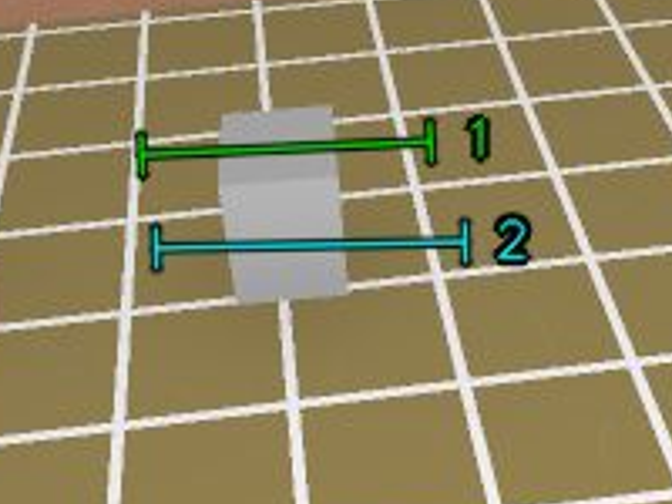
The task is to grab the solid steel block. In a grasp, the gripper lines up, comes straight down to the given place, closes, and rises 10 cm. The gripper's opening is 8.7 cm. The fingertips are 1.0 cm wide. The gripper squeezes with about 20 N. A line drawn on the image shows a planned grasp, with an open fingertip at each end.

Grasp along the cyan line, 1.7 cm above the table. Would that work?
Yes
